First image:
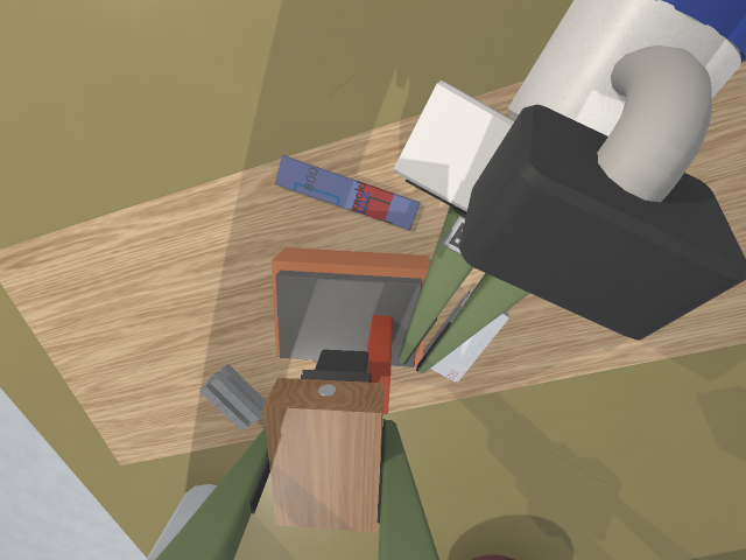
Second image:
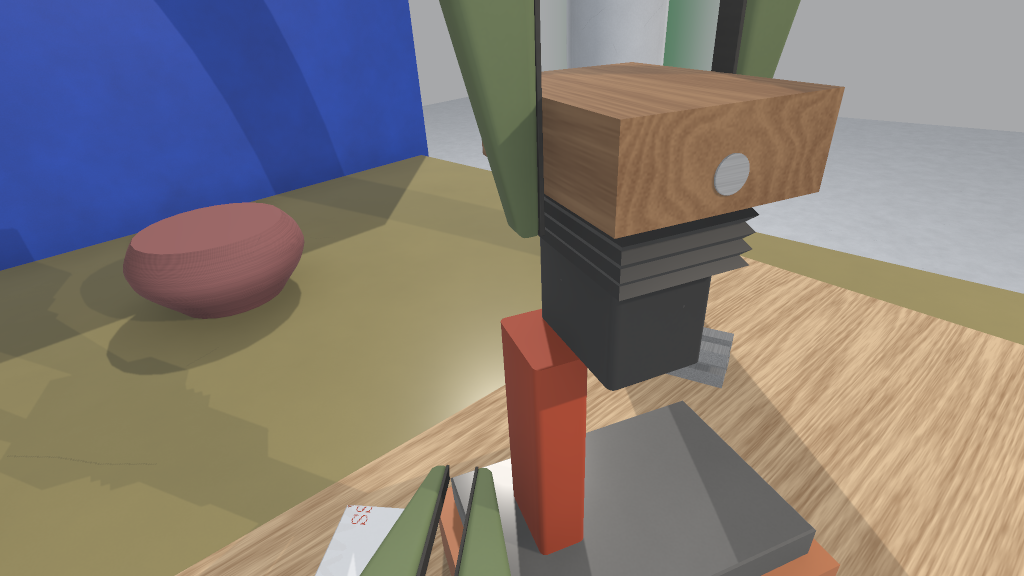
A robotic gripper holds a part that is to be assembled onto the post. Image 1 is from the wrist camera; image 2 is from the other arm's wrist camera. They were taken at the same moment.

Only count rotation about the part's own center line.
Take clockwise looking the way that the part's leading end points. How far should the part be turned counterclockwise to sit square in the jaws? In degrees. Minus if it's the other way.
0
